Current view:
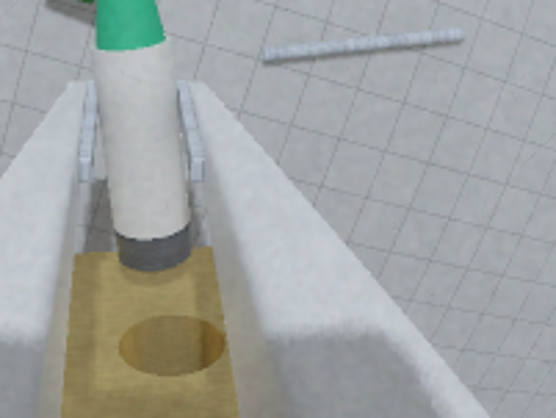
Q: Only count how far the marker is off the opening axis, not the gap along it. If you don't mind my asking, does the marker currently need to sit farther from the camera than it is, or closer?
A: closer

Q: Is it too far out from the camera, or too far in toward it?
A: Too far out from the camera, 18.7 mm.

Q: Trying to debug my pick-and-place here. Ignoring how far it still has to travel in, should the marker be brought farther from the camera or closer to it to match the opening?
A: Closer

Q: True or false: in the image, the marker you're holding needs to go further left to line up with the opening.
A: False

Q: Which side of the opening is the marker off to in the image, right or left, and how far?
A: Left, 2.7 mm

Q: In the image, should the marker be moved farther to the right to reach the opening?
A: Yes

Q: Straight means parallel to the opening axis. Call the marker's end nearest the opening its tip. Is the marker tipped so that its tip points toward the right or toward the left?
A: Its tip points toward the right.

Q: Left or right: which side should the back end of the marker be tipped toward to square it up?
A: Right

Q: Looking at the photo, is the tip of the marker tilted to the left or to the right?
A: To the right.
